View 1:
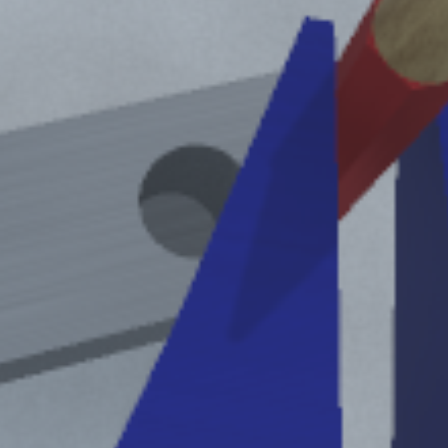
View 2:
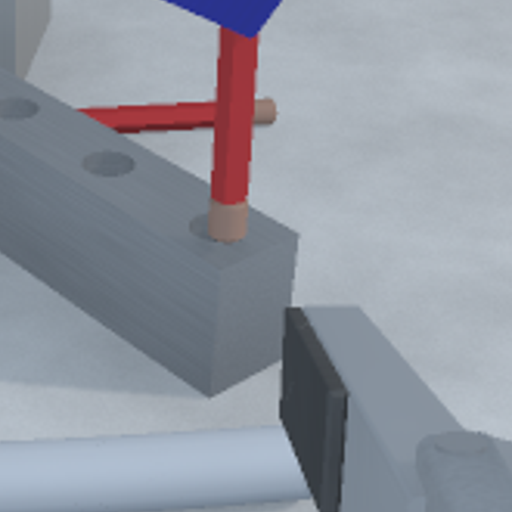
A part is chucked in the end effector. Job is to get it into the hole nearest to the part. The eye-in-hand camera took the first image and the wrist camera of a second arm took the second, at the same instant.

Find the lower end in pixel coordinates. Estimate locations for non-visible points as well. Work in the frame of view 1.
(283, 226)
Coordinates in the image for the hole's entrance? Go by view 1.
(196, 201)
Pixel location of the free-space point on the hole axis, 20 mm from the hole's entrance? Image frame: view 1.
(219, 164)
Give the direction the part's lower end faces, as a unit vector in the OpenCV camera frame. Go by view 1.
[-0.17, 0.30, 0.94]
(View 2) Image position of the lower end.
(226, 236)
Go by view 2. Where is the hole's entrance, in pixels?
(217, 227)
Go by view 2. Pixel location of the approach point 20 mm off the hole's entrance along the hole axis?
(224, 143)
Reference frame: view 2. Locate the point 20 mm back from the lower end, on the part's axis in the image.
(232, 147)
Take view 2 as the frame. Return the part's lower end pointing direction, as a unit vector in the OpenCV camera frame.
[0.00, 0.92, 0.39]
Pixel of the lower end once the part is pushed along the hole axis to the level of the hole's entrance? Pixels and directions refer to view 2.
(225, 250)
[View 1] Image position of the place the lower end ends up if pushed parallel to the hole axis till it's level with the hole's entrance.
(278, 231)
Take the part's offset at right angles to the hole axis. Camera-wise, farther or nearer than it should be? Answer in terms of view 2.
Nearer
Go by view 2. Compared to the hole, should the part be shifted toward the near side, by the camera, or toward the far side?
Toward the far side, 9.1 mm.
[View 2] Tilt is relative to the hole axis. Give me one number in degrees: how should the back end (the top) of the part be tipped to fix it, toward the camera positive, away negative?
+2°
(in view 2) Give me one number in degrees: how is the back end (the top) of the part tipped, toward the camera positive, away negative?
-2°
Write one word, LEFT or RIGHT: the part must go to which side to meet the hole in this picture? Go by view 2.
LEFT
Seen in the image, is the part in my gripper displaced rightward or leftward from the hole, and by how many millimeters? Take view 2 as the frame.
Rightward, 2.0 mm
